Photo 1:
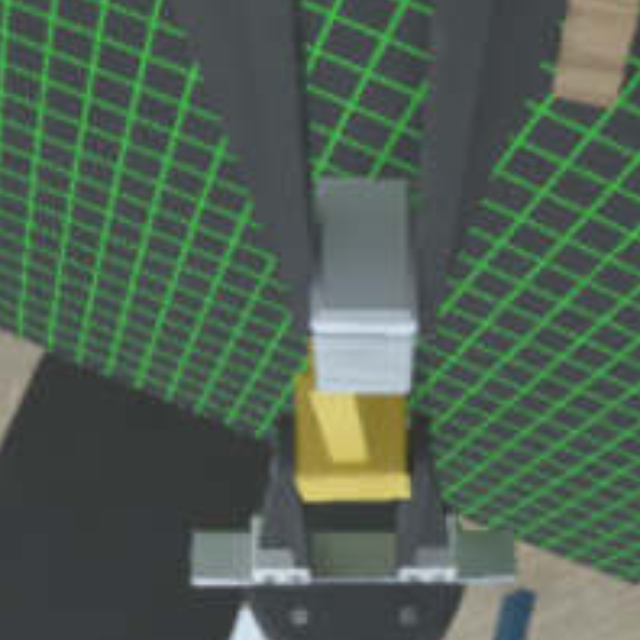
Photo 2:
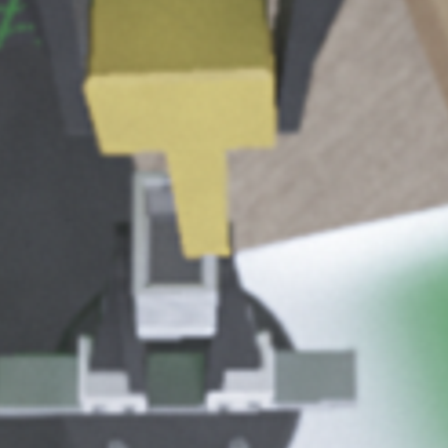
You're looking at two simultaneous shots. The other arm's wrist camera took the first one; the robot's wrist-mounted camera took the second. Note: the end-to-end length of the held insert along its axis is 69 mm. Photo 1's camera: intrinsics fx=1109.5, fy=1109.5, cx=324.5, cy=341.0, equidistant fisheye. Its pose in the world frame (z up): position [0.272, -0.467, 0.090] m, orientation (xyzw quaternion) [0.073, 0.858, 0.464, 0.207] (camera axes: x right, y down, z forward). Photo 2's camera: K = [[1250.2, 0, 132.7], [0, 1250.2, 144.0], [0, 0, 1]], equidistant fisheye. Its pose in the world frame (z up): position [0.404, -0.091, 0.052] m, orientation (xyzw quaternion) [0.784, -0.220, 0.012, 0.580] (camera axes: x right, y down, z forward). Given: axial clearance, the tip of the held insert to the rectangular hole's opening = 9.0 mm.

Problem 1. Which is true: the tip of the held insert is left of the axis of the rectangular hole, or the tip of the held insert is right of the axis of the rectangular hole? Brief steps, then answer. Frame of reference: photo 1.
Tip at (330, 343), rectangular hole at (364, 325)
Gap along the axis ≈ 9.0 mm
Pushed straight in, it lands at (329, 322)
Its miss has a component of 34.6 px left
Scale that way ≈ 5.67 px/mm
Offset = 34.6 / 5.67 = 6.1 mm
Answer: left
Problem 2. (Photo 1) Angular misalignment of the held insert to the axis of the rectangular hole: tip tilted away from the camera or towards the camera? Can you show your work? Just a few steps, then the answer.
Tip at (330, 343)
50 mm back along its center line: (351, 426)
If it were straight, that would be at (334, 437)
The difference has a component of 10.7 px away from the camera
At about 4.15 px/mm, that's 10.7 / 4.15 = 2.6 mm
Its tail end leans asin(2.6 / 50) = 3° that way, so its tip points towards the camera
Answer: towards
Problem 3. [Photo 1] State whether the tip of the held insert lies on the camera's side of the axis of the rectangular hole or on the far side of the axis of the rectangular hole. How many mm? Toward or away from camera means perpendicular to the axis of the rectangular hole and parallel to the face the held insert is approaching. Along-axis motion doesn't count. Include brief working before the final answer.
Photo 1: tip at (330, 343), rectangular hole at (364, 325)
Photo 2: tip at (206, 210), rectangular hole at (173, 231)
Let g be the gap along the axis, d the offset away from photo 1's camera, and s the offset to the right in photo 1
s ≈ -6.1 mm
In photo 1 it looks 3.5 mm out along the axis: 0.44 g - 0.9 d - 0.03 s = 3.5
In photo 2 it looks 3.8 mm out along the axis: 0.36 g + 0.93 d + 0.02 s = 3.8
Solving: g = 9.0 mm, d = 0.7 mm
Answer: 0.7 mm to the far side
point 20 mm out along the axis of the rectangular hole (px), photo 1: (363, 370)
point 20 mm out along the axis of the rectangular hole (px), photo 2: (173, 191)
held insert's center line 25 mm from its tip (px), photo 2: (198, 148)
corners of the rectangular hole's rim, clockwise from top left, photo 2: (146, 183), (199, 182), (202, 281), (147, 283)
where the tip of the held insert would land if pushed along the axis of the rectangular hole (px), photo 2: (205, 228)
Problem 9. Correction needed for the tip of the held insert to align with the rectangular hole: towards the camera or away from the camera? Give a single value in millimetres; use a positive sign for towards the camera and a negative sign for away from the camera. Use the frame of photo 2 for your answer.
0.8
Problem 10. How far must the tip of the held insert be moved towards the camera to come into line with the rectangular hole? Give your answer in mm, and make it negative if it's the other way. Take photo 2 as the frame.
0.8
